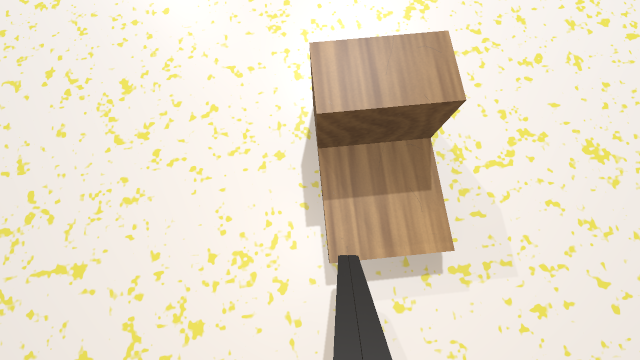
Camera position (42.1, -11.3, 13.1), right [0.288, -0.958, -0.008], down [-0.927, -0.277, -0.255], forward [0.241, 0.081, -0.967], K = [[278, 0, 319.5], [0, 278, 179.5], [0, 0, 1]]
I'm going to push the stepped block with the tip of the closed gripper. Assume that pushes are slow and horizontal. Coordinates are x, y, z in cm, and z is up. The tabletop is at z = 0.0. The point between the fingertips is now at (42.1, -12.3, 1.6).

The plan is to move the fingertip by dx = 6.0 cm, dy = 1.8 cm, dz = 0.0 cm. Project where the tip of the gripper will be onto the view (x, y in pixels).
(345, 118)

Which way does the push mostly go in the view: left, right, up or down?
up

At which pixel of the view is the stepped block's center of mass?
(375, 135)

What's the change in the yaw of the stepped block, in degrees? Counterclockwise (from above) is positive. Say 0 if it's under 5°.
-16

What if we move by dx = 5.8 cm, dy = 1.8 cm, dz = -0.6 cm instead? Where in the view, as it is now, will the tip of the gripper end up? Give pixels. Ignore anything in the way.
(343, 127)

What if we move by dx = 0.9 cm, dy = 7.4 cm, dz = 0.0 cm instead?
(185, 188)
